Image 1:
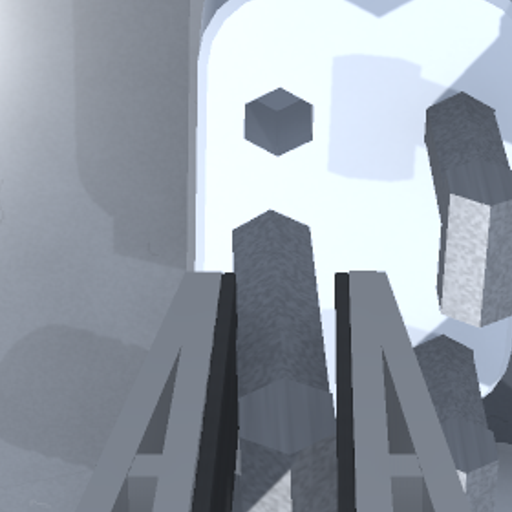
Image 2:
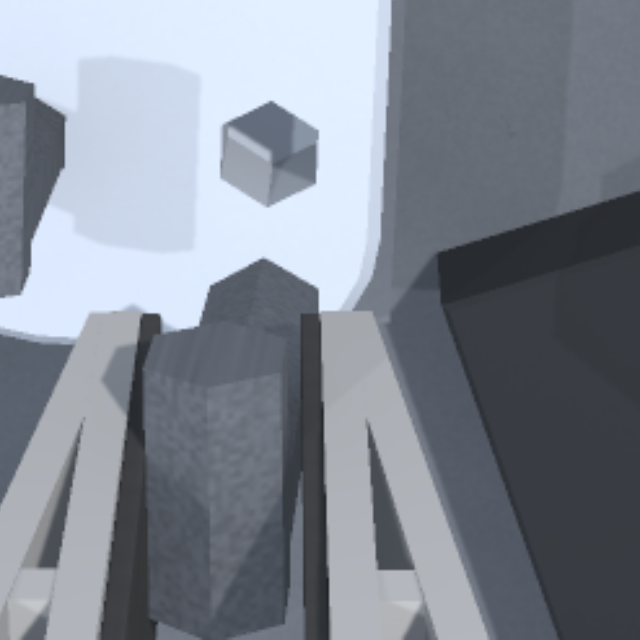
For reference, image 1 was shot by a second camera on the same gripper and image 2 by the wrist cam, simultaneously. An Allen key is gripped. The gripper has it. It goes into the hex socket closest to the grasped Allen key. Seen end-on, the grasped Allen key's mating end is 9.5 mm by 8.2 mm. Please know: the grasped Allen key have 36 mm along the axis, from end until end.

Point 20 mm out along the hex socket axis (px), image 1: [280, 213]
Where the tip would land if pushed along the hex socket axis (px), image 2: [280, 179]
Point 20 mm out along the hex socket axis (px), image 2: [257, 239]
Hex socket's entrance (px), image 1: [278, 122]
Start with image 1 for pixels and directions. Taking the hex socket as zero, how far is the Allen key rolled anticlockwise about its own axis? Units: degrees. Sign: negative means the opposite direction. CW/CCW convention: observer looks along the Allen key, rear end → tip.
3
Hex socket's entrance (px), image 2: [269, 154]
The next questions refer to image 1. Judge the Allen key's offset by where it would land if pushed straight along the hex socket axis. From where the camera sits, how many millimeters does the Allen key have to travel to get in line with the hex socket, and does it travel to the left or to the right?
1.0 mm, to the right
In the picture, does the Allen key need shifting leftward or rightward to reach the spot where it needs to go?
It needs shifting rightward.
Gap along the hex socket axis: 29.2 mm
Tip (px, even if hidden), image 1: [271, 244]
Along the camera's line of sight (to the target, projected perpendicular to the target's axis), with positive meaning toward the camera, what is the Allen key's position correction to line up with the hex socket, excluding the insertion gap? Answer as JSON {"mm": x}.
{"mm": -2.3}
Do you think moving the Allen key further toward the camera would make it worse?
Yes
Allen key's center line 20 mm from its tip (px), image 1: [281, 370]
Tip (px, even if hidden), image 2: [265, 314]
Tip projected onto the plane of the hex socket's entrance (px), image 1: [270, 106]
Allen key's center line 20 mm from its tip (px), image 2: [238, 437]
